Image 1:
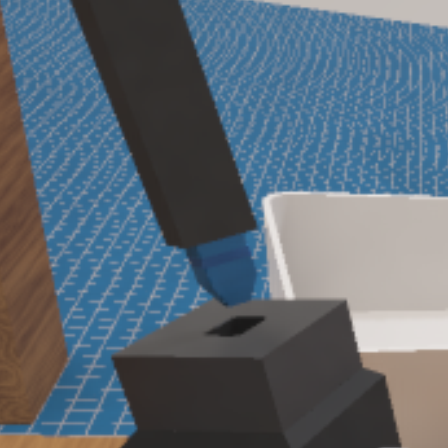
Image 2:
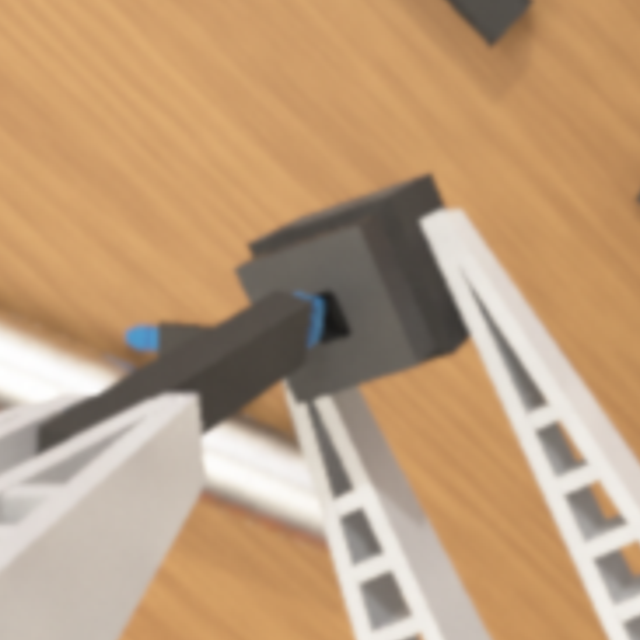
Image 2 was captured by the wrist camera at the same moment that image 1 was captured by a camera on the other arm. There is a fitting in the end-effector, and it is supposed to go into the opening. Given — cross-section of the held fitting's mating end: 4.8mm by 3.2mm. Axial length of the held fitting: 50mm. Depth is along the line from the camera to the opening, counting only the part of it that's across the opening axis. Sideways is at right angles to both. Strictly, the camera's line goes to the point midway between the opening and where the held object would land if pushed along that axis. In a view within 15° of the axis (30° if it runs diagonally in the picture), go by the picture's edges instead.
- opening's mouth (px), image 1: [235, 325]
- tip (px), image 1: [237, 302]
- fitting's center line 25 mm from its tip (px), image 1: [137, 34]
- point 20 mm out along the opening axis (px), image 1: [173, 117]
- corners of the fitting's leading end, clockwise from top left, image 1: [222, 305], [244, 298], [251, 300], [229, 307]
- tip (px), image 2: [316, 311]
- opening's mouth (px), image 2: [326, 317]
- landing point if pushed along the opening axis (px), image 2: [322, 307]
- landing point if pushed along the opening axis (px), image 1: [242, 321]

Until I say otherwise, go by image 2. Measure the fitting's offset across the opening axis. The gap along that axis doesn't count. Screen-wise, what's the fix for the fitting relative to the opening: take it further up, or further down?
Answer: Take it further down on the screen.

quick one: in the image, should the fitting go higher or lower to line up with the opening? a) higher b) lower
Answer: b

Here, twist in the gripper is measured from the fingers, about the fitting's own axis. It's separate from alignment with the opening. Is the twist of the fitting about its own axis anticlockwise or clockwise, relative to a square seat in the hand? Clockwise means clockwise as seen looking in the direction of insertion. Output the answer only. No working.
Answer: clockwise

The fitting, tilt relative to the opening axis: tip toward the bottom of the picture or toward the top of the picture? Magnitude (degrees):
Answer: up, 1 degree

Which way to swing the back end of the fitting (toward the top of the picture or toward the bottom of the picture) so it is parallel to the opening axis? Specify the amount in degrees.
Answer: up, 1 degree

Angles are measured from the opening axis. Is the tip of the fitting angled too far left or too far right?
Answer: Too far right

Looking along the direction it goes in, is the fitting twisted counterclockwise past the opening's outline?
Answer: No.

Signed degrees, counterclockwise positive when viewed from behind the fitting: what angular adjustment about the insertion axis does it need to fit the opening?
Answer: +33

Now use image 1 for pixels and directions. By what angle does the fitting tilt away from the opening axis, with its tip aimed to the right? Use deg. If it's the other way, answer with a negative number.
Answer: 4
